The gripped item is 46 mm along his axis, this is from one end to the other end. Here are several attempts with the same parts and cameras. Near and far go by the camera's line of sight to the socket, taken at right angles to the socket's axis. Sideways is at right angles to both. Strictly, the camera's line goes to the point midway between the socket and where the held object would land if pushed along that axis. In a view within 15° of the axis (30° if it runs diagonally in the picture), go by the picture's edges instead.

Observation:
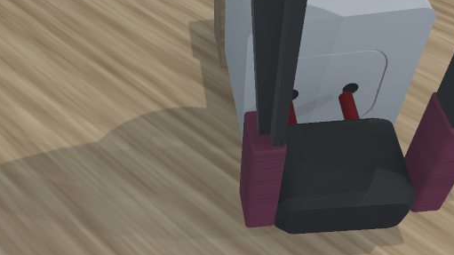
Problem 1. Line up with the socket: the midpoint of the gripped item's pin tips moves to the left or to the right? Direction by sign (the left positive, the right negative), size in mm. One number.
-2
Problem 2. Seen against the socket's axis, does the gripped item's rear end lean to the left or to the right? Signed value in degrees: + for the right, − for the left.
-3
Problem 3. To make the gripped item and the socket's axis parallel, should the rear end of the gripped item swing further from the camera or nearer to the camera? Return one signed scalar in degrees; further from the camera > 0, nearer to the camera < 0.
-2
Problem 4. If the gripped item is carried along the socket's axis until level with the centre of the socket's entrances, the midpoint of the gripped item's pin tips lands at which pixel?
(313, 94)
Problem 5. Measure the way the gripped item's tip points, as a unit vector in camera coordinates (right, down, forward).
[-0.02, -0.85, 0.53]
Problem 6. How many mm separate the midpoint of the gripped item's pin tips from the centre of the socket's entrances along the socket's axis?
2 mm

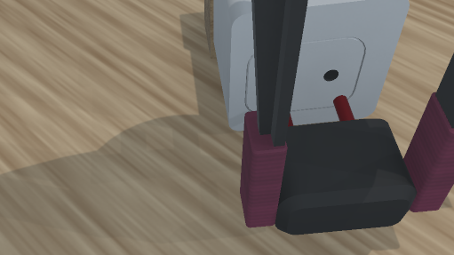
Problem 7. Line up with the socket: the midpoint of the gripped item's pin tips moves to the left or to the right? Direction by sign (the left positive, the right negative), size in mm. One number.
0
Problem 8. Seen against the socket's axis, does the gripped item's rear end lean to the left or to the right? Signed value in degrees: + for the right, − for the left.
0
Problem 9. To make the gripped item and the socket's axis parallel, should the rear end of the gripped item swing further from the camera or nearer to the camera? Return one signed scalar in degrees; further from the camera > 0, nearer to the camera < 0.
0
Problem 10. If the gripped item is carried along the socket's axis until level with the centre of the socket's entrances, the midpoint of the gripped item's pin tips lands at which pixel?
(302, 78)
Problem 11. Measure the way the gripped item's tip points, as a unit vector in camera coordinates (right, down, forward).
[-0.05, -0.81, 0.58]
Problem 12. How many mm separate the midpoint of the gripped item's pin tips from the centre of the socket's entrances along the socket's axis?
11 mm

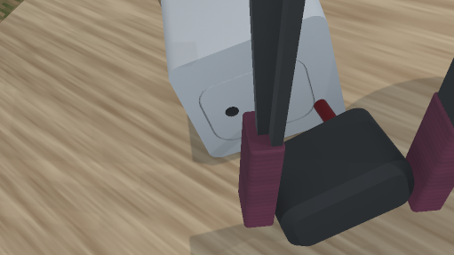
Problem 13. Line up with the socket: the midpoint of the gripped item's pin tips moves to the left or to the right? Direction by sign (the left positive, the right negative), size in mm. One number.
10
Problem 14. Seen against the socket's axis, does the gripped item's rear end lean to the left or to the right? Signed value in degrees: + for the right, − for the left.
10
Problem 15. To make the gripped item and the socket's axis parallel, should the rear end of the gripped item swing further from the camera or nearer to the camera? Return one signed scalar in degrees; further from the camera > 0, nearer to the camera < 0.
7
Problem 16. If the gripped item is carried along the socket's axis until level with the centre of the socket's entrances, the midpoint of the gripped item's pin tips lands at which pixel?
(284, 88)
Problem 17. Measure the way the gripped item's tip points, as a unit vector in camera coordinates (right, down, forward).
[-0.17, -0.69, 0.70]
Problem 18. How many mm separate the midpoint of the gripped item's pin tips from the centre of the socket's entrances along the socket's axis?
14 mm

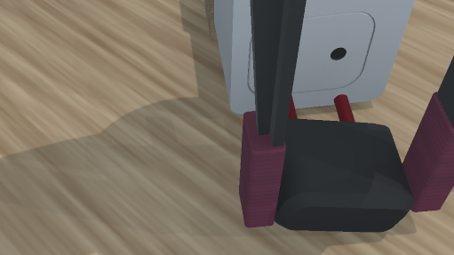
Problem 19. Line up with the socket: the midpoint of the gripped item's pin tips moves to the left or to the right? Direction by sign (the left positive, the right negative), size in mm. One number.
-2
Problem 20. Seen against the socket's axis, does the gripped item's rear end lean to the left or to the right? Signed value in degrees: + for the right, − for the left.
-2
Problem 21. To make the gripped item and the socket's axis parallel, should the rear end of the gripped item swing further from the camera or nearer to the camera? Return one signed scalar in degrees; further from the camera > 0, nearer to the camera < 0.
-4
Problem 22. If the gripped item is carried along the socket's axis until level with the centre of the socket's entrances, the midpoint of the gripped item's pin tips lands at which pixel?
(305, 74)
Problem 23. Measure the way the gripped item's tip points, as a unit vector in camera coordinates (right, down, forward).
[-0.05, -0.86, 0.51]
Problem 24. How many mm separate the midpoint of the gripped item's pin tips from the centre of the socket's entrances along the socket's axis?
10 mm

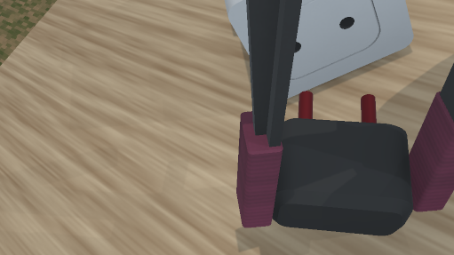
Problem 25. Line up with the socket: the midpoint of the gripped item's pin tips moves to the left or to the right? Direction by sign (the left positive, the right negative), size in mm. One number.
-2
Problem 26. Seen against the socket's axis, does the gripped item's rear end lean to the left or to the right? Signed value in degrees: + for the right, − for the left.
-14
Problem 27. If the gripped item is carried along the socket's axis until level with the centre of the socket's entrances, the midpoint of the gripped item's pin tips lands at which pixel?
(314, 35)
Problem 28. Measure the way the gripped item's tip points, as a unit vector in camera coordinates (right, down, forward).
[0.17, -0.86, 0.49]
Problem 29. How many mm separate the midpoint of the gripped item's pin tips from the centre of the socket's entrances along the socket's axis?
31 mm

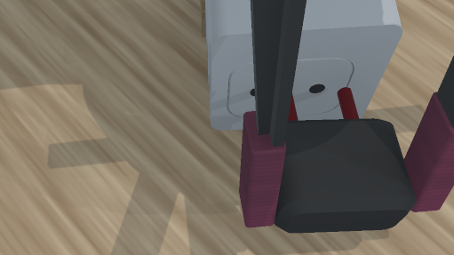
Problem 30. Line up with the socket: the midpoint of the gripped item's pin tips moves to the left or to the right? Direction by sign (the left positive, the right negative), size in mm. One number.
8
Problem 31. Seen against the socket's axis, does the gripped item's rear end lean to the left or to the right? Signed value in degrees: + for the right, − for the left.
4
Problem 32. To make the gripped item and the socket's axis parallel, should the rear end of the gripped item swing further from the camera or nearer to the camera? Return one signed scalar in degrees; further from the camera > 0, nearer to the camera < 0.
2
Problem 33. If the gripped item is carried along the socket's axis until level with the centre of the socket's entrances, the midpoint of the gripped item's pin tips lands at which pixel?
(313, 82)
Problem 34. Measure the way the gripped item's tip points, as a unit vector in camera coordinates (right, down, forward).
[-0.05, -0.89, 0.45]
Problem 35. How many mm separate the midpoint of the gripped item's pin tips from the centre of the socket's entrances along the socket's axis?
3 mm

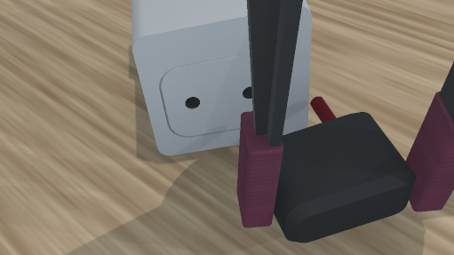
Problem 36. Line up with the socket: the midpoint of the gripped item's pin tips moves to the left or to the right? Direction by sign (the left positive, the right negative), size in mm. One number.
20
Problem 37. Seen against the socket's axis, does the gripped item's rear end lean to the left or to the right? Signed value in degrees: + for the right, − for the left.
11
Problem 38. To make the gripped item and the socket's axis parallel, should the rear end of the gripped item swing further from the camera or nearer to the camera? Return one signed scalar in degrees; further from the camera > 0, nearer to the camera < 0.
-4
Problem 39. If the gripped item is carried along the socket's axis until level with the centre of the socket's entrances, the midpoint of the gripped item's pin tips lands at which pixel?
(285, 101)
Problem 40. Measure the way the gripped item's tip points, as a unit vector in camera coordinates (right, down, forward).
[-0.24, -0.75, 0.61]
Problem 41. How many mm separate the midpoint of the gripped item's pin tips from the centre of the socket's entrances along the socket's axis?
4 mm
